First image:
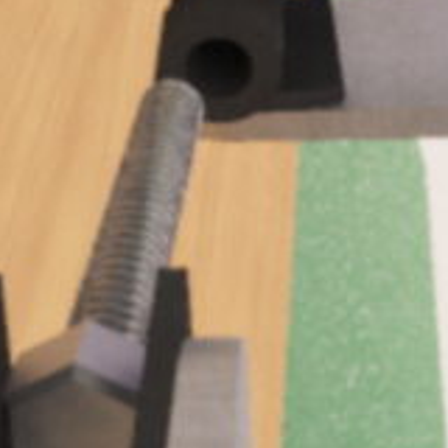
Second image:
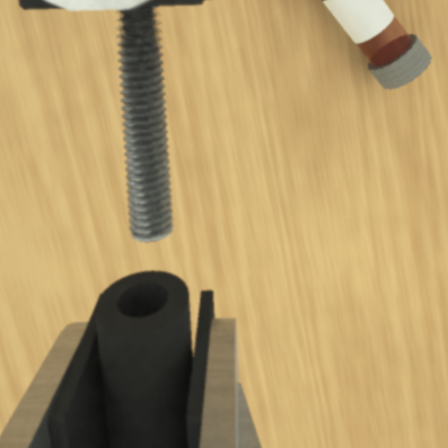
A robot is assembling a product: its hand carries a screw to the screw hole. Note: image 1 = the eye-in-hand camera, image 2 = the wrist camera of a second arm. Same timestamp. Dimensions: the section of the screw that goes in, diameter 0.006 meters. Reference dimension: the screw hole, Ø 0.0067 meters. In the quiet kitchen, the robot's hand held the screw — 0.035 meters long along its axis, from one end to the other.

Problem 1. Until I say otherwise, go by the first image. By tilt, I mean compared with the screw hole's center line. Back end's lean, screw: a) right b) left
b

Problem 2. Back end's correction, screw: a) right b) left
a

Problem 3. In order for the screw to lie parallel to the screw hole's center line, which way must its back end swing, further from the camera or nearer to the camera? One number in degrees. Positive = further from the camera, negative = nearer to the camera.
-1

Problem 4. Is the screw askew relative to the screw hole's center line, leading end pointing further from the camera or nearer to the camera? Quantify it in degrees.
nearer, 1°
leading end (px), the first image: (172, 107)
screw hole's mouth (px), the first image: (218, 68)
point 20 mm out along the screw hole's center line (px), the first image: (201, 204)
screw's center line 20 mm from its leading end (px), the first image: (128, 266)
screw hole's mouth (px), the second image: (143, 299)
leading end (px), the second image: (151, 232)
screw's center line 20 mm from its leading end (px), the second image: (142, 88)
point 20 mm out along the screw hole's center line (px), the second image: (131, 157)
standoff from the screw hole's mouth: 0.0076 m
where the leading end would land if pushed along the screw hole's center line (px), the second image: (155, 281)
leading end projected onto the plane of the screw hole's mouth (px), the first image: (180, 62)

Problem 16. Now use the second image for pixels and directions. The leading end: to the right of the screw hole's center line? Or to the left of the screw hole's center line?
right
